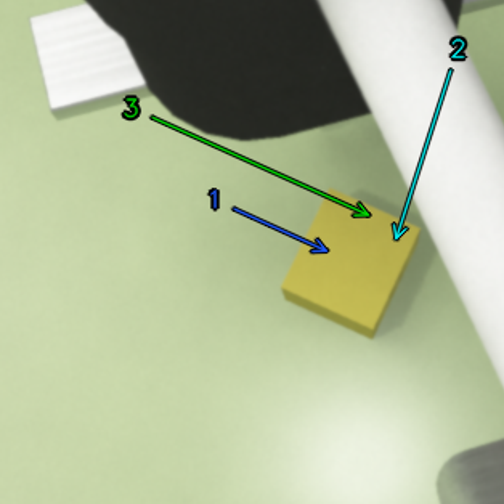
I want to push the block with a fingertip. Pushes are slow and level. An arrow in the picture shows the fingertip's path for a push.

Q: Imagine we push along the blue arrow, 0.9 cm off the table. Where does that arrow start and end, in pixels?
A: From (234, 208) to (326, 250)

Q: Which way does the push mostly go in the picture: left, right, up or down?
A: right

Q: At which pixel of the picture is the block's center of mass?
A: (351, 264)

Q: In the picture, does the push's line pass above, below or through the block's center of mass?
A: Through it

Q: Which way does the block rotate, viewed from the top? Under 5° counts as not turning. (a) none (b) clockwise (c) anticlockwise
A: a
